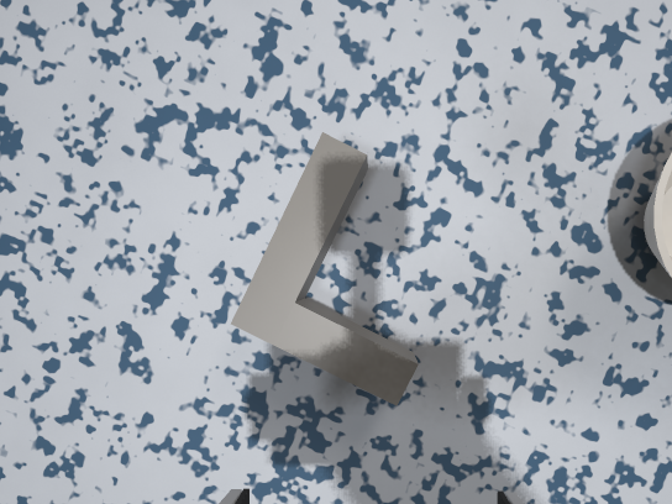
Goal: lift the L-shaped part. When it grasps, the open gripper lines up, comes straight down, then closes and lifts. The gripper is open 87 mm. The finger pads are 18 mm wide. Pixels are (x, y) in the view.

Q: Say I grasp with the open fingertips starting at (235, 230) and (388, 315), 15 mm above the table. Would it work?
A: Yes.
